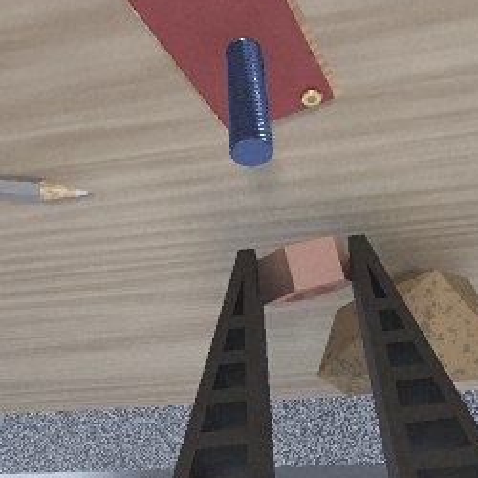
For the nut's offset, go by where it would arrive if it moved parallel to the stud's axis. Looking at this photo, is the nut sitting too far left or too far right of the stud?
It's sitting too far right.

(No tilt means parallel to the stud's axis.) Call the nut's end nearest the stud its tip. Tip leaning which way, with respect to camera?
Toward the camera.

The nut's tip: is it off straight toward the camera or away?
Toward, by 18°.

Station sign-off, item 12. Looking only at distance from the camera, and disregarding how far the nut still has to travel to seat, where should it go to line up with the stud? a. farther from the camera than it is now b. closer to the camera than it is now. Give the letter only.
a

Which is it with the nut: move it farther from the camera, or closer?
Move it farther from the camera, 3.2 mm.

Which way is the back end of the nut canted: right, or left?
It's canted right.

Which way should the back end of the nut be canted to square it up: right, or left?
It should be canted left.

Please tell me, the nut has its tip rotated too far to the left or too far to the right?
Too far to the left.
